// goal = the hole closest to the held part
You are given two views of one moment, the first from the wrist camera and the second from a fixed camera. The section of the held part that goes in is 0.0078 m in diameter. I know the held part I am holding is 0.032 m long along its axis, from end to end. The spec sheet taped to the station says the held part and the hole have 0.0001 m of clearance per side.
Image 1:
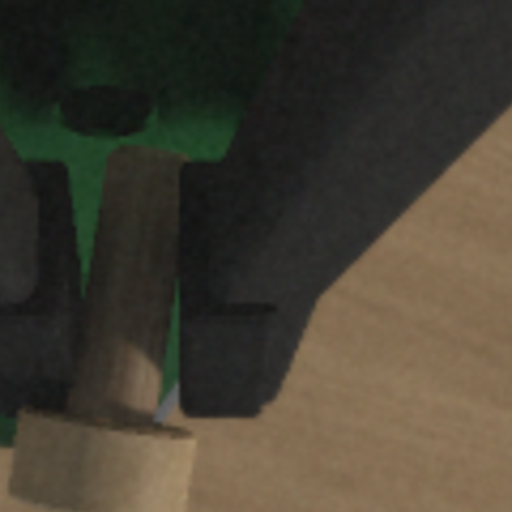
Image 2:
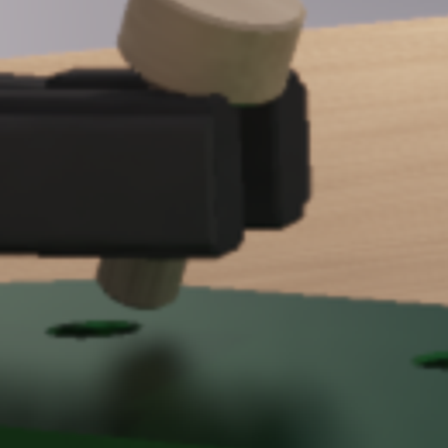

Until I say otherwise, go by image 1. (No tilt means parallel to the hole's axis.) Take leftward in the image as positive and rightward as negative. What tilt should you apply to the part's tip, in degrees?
9°
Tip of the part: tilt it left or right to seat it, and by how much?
Left by 9°
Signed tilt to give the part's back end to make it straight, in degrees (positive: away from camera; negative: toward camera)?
-23°
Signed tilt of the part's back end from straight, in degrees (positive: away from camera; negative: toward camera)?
+23°
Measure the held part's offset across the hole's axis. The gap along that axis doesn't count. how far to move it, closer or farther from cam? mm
closer, 2.2 mm
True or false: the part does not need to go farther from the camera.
True
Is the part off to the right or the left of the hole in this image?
The right
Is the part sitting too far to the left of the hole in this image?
No
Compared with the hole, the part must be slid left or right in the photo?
Left
